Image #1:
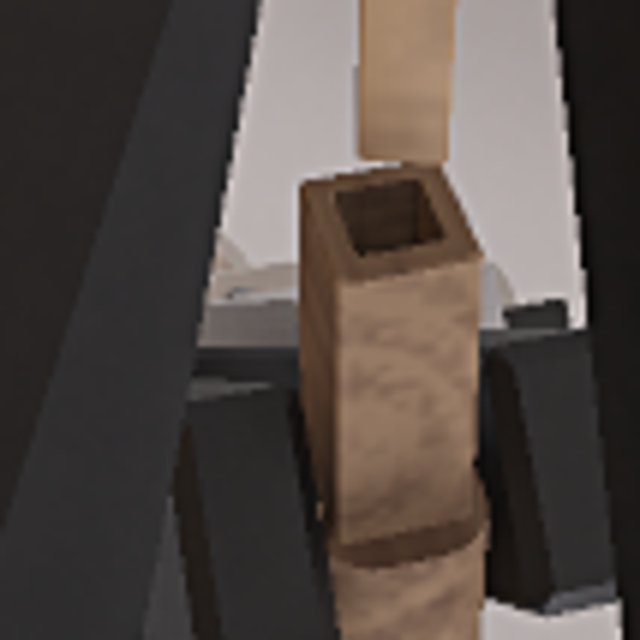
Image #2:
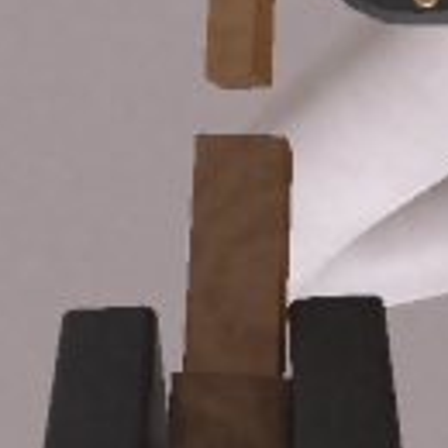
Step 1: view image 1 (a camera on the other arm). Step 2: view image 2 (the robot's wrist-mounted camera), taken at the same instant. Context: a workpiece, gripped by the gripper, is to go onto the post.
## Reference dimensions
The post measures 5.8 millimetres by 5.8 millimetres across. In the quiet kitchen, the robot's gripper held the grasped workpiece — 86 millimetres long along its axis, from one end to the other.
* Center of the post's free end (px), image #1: (402, 130)
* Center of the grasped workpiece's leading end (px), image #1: (388, 216)
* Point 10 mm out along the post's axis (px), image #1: (398, 240)
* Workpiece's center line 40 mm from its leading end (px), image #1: (383, 612)
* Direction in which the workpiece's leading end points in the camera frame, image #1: [-0.03, -0.85, -0.53]
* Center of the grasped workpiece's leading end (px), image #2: (245, 142)
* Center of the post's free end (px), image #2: (238, 82)
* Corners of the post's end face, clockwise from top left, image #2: (203, 77), (251, 73), (272, 87), (225, 90)
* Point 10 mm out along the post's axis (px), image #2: (233, 171)
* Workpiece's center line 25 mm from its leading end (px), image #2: (234, 378)
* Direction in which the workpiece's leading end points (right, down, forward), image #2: [0.04, -0.96, 0.29]
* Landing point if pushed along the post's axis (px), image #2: (248, 84)
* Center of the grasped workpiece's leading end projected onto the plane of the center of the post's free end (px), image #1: (391, 142)
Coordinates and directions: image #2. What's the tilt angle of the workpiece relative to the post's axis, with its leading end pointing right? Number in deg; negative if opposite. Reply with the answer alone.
0
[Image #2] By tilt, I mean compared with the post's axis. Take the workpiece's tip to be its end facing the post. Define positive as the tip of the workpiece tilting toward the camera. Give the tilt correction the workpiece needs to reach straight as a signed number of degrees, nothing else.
-2
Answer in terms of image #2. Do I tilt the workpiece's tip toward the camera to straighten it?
No.
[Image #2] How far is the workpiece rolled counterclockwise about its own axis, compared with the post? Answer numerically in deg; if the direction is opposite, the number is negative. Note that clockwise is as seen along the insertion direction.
-19
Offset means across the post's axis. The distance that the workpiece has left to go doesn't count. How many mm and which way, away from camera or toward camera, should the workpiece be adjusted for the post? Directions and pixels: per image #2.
0.8 mm toward the camera.
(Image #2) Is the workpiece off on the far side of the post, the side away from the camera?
Yes
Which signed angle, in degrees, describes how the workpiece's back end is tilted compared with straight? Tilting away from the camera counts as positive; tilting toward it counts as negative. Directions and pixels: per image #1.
-2°
